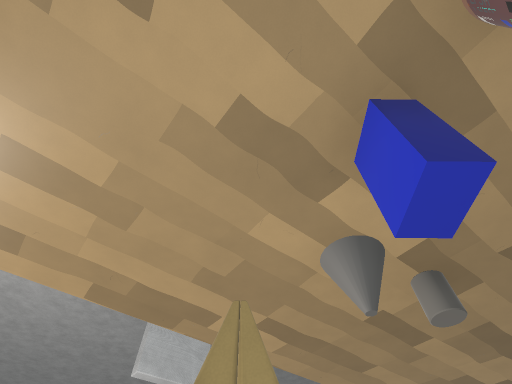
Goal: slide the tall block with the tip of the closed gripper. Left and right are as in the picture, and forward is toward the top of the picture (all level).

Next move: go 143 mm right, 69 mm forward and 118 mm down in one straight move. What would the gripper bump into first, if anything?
The tall block
